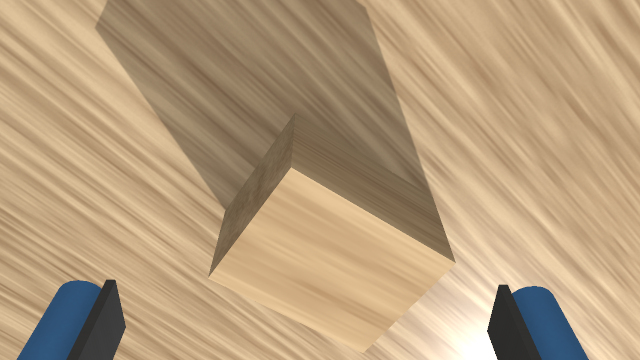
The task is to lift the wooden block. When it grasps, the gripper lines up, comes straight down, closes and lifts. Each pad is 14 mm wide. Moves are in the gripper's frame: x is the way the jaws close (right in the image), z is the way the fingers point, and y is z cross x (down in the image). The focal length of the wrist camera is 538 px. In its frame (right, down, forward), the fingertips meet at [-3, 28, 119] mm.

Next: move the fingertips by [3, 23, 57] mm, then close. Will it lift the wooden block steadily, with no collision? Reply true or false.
true

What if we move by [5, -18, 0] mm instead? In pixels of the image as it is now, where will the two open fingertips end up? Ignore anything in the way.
[132, 235] and [534, 241]

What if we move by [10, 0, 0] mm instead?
[169, 303] and [538, 308]

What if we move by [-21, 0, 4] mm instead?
[32, 289] and [393, 293]
